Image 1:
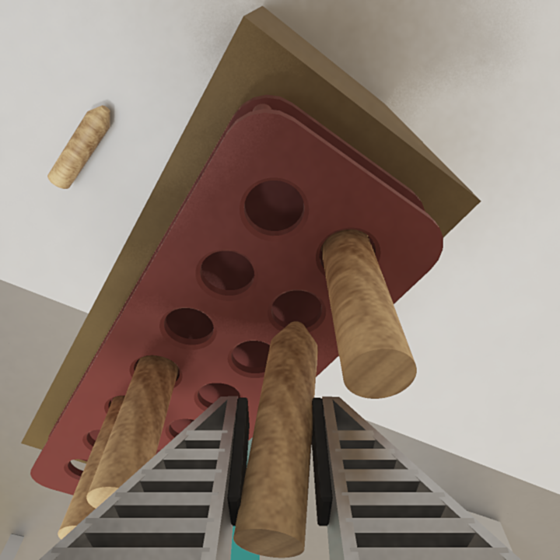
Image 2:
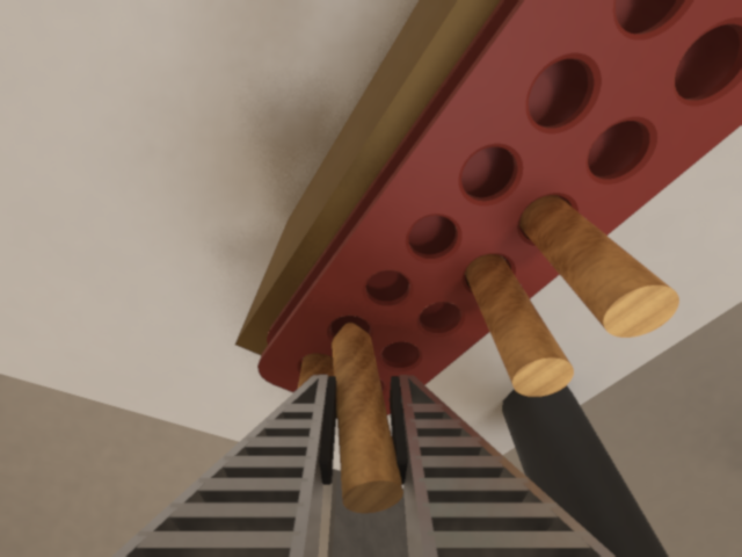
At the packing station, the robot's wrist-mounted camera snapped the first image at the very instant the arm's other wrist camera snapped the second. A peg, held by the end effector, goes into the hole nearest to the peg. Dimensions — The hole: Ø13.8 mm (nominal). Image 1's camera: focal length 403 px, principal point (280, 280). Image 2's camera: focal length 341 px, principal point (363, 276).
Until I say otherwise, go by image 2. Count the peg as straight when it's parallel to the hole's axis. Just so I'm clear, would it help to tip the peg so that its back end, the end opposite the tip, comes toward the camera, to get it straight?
No
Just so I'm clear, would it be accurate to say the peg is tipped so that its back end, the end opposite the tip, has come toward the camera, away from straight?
Yes
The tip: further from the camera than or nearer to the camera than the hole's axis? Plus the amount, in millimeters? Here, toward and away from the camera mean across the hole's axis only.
Nearer, 3.7 mm
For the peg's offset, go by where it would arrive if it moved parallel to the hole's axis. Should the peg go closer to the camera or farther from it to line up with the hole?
Farther
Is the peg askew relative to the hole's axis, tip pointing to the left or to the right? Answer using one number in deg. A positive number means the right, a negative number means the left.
-7
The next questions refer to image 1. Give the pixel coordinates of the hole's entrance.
(296, 313)
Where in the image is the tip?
(296, 327)
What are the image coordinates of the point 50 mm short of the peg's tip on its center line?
(270, 529)
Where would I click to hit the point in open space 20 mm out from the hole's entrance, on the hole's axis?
(299, 369)
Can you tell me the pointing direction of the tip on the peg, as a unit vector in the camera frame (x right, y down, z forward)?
[0.12, -0.62, 0.78]
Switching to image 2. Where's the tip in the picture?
(349, 328)
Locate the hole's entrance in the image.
(350, 332)
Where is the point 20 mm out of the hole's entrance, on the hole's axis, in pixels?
(347, 381)
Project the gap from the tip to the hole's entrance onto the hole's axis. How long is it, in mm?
1.7 mm
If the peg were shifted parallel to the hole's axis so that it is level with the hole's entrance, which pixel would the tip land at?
(350, 324)
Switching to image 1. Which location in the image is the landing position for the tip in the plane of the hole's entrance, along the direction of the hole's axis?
(296, 323)
